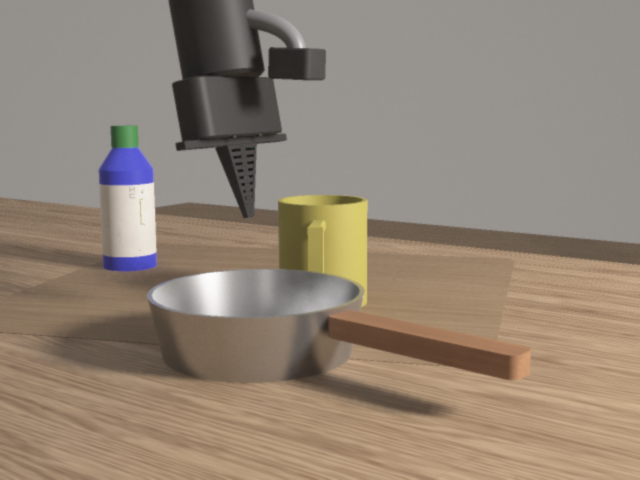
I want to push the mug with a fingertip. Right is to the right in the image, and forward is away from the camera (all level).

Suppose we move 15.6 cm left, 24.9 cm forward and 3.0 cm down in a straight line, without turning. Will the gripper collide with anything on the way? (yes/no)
yes
